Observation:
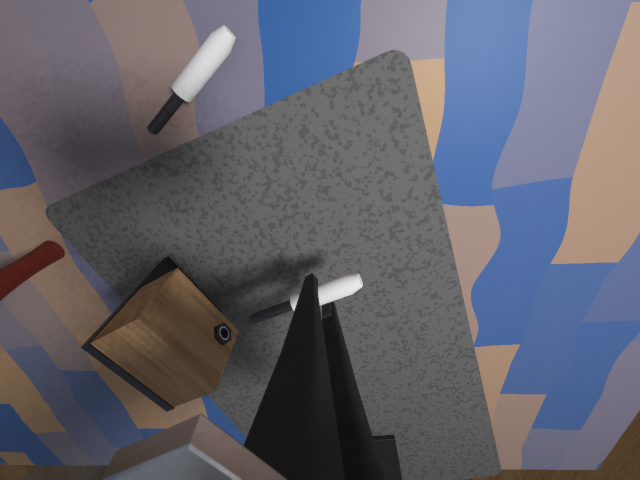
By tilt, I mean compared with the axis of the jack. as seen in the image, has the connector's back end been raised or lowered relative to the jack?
it's been lowered.
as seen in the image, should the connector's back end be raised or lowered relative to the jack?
it should be raised.
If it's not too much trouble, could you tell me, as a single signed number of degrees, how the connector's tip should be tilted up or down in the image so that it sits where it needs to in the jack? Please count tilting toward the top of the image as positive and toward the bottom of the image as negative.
-3°
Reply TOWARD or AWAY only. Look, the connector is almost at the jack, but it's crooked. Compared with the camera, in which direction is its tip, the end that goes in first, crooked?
TOWARD
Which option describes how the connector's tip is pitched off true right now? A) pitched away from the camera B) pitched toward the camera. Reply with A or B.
B
